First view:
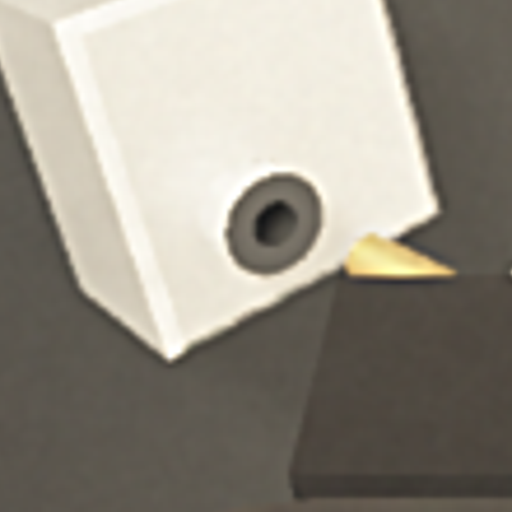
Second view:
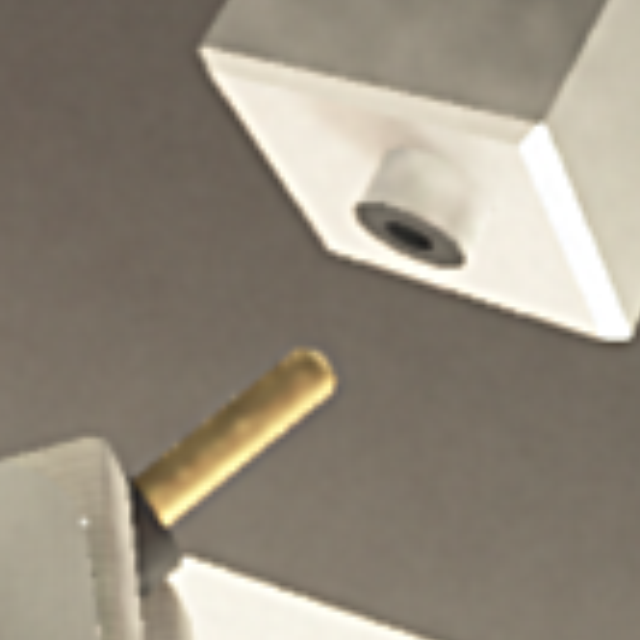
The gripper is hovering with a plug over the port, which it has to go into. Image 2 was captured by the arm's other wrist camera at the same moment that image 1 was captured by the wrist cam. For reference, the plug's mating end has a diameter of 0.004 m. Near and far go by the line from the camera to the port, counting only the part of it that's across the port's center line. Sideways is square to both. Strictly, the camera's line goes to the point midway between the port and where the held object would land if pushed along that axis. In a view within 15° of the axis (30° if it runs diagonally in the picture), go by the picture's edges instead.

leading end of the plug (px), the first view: (359, 252)
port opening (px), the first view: (275, 223)
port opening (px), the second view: (408, 235)
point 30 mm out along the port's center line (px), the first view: (468, 332)
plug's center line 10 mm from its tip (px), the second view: (220, 444)
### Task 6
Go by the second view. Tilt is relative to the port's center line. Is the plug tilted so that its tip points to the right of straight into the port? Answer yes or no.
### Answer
yes
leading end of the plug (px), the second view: (320, 364)
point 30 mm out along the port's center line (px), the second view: (221, 580)
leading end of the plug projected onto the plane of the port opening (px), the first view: (289, 214)
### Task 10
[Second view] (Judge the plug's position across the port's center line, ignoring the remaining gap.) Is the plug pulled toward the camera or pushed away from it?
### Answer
pushed
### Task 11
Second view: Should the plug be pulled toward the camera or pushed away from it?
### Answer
pulled
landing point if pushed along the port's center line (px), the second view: (392, 232)
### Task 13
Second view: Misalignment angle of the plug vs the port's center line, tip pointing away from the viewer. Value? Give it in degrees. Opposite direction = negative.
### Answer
7.9
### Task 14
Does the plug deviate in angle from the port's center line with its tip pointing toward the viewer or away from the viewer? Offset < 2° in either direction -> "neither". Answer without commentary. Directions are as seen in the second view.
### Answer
away
